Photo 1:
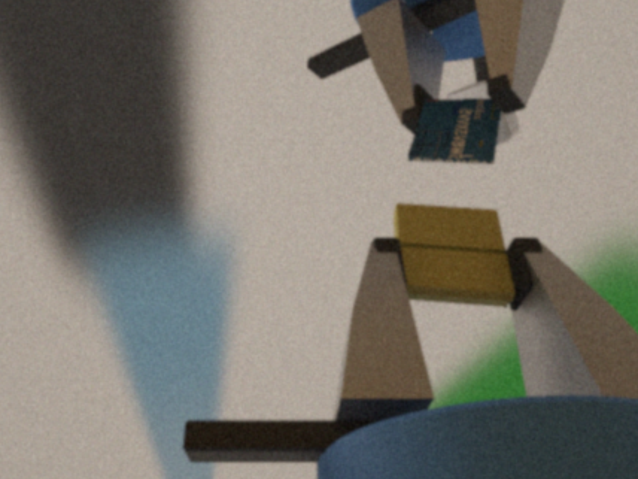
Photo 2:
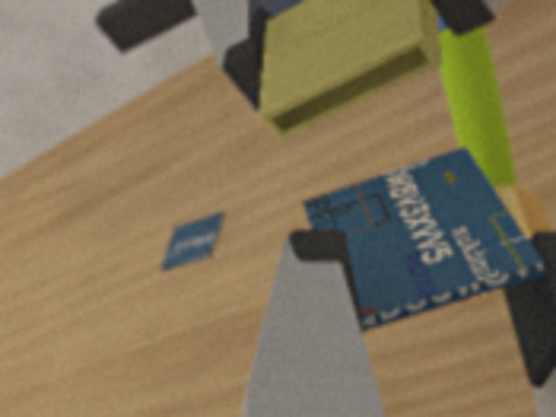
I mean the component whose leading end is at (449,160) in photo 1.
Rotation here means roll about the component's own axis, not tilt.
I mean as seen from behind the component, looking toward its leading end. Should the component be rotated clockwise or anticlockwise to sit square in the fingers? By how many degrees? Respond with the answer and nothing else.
23° clockwise
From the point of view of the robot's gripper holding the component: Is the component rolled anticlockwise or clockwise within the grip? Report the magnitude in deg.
23° anticlockwise
